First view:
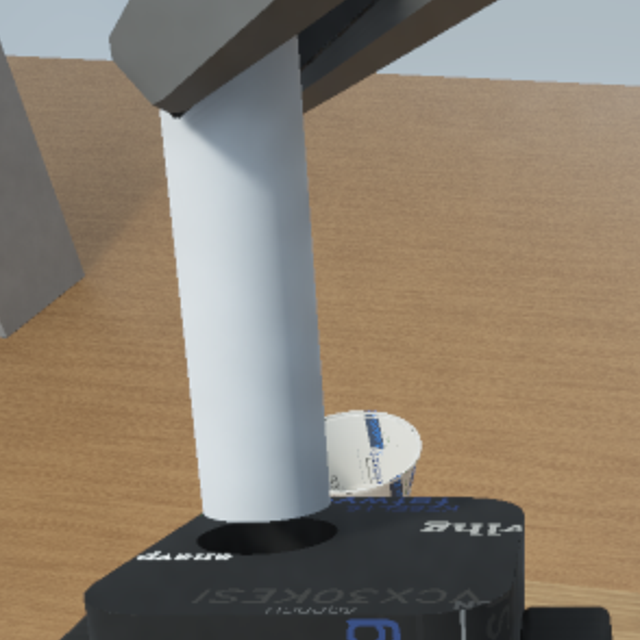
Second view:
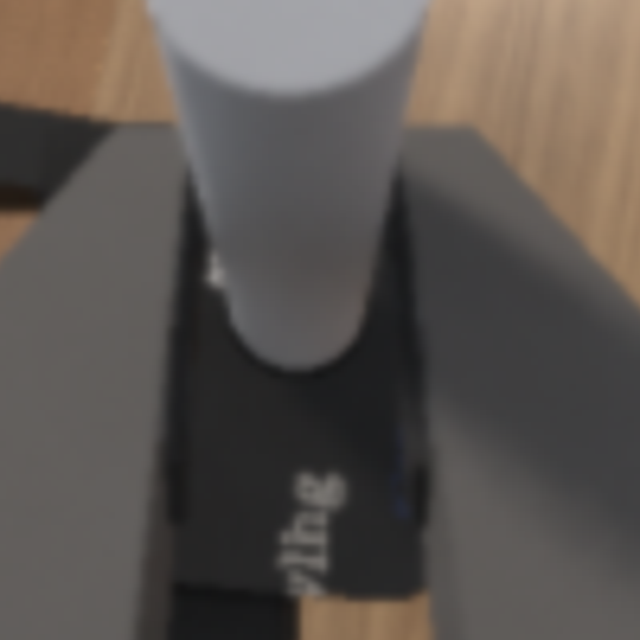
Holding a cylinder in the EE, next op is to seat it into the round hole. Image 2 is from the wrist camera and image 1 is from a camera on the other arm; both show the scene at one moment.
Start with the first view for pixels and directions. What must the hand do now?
It's lined up and straight, so slide it straight in.
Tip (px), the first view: [268, 506]
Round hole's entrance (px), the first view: [268, 534]
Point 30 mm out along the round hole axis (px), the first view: [244, 239]
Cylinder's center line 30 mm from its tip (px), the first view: [241, 205]
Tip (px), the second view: [296, 300]
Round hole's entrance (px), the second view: [296, 303]
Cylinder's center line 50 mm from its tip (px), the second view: [293, 175]
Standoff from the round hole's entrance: 3 mm
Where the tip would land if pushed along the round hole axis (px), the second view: [296, 305]
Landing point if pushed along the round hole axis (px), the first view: [270, 534]

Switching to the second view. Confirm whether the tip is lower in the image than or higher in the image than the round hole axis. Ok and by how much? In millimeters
0 mm
